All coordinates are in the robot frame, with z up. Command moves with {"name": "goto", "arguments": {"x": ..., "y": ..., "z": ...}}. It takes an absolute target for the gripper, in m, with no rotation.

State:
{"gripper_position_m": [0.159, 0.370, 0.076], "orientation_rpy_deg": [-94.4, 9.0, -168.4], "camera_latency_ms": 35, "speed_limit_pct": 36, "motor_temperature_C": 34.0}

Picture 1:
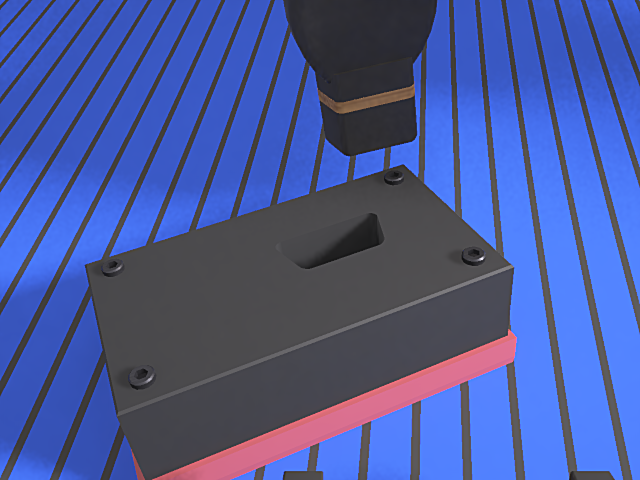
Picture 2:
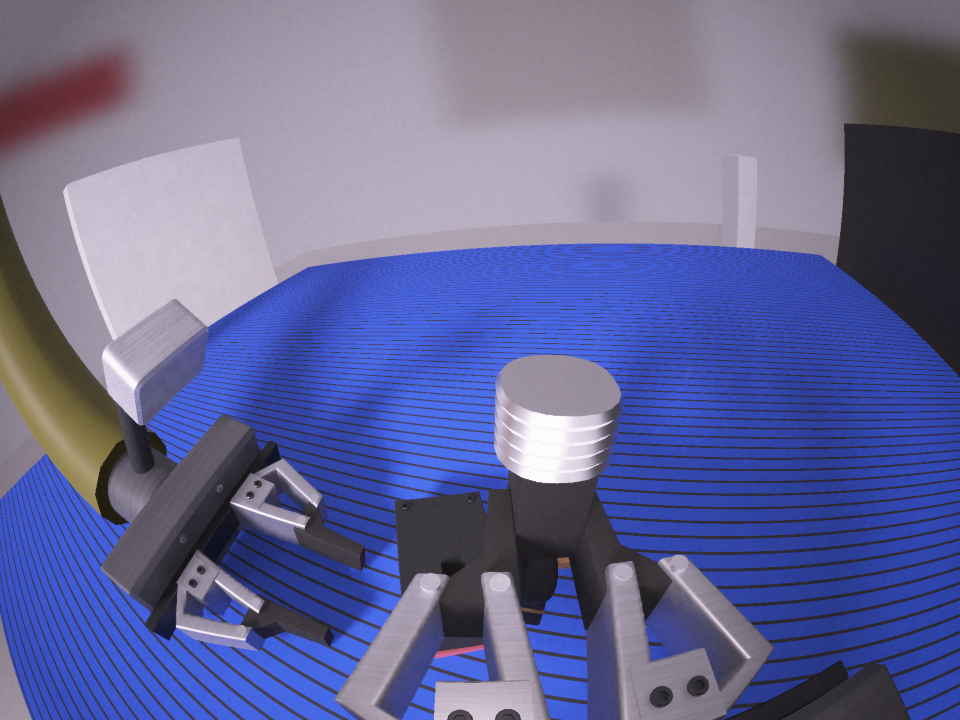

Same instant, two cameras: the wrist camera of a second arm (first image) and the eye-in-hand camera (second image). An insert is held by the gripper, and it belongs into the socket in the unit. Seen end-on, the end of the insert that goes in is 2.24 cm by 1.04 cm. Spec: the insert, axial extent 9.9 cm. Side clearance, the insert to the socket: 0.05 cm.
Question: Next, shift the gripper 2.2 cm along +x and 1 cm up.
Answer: {"name": "goto", "arguments": {"x": 0.181, "y": 0.370, "z": 0.086}}
